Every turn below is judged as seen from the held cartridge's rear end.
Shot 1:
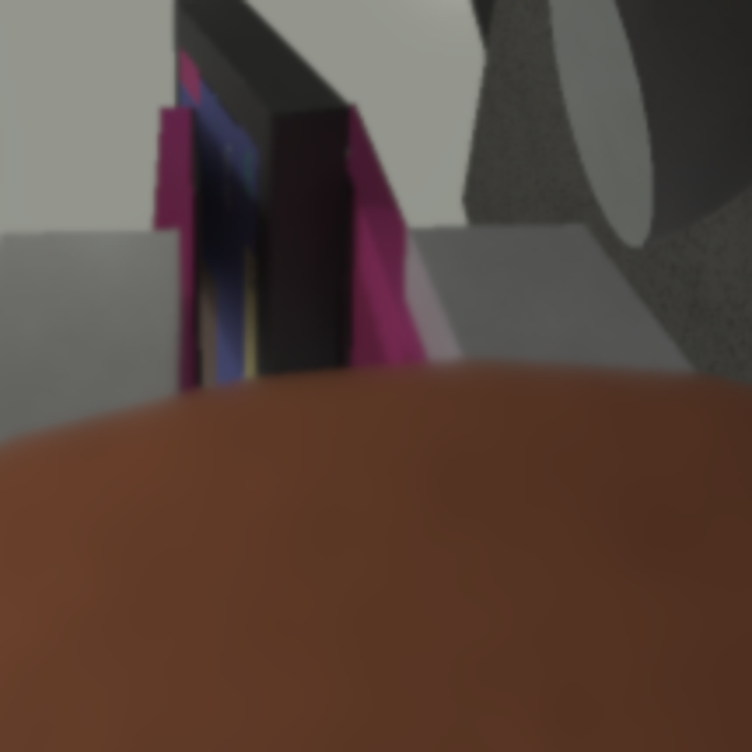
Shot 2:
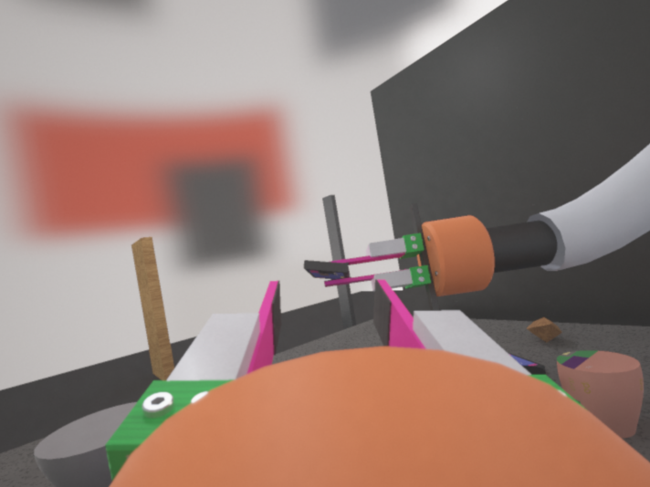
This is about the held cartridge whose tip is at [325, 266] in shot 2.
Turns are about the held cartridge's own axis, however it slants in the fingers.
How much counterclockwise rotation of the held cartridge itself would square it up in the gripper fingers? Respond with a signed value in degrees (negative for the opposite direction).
-14.0
